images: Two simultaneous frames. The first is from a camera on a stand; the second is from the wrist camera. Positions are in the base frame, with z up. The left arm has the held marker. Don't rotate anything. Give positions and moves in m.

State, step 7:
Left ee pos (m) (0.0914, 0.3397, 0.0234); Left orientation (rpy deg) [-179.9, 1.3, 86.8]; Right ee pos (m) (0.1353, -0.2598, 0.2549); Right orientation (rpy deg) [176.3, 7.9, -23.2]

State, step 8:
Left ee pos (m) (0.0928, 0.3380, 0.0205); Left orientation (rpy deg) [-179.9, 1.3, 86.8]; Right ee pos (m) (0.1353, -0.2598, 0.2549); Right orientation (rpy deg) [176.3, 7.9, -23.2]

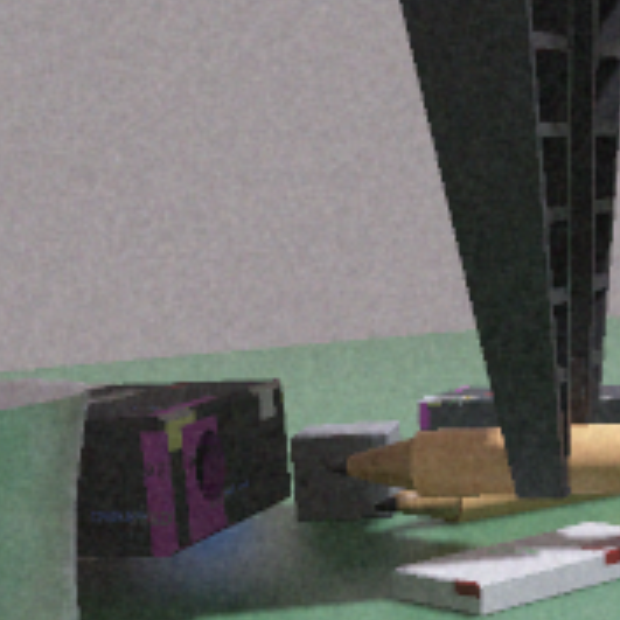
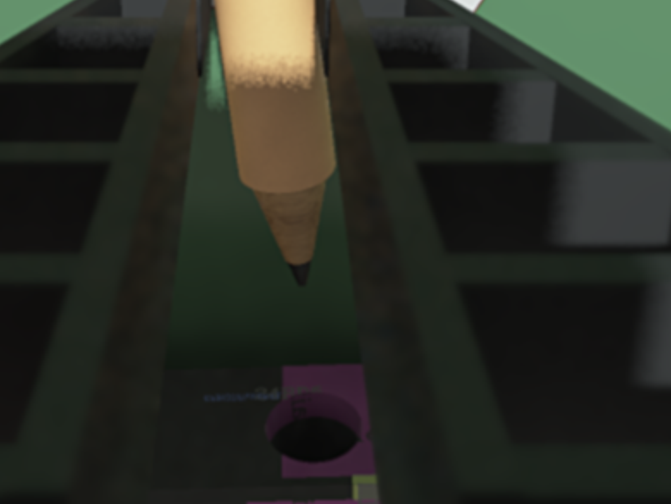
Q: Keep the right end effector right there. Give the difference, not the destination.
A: (0.0000, 0.0000, 0.0000)
